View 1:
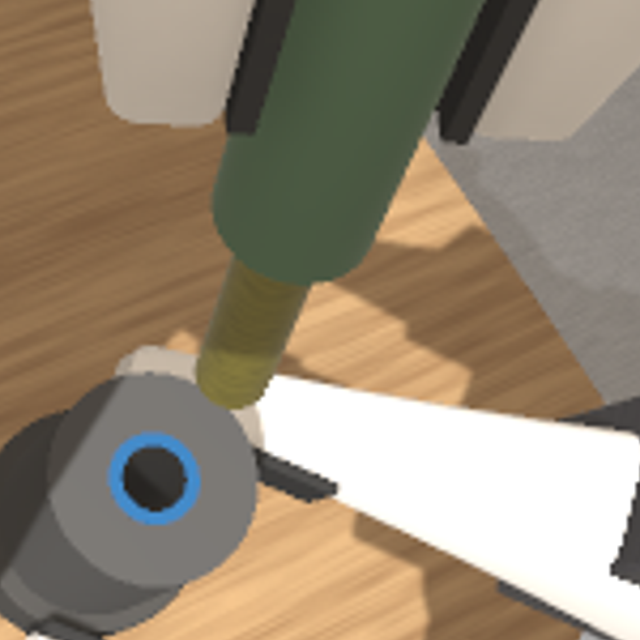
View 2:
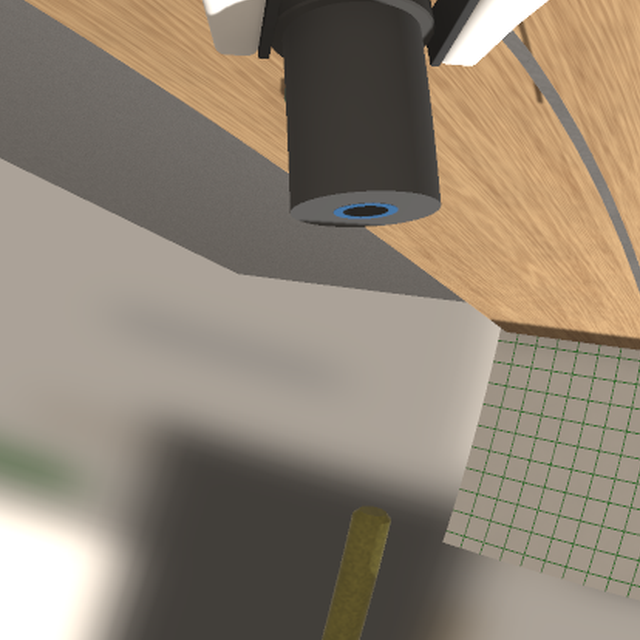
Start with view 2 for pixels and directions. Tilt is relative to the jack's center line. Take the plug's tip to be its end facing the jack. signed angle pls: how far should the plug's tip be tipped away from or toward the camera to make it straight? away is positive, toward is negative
+8°
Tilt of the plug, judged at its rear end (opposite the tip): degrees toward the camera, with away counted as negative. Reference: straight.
-8°
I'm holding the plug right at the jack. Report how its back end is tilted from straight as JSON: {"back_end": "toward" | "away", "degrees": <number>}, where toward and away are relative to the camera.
{"back_end": "away", "degrees": 8}
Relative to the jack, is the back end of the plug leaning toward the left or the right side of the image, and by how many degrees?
Toward the left side, 11 degrees
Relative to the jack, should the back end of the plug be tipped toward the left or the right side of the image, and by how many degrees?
Toward the right side, 11 degrees
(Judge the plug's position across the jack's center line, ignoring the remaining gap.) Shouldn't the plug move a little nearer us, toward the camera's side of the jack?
Yes
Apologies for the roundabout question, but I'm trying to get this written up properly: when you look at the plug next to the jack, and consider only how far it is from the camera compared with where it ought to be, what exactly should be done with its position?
Move it closer to the camera
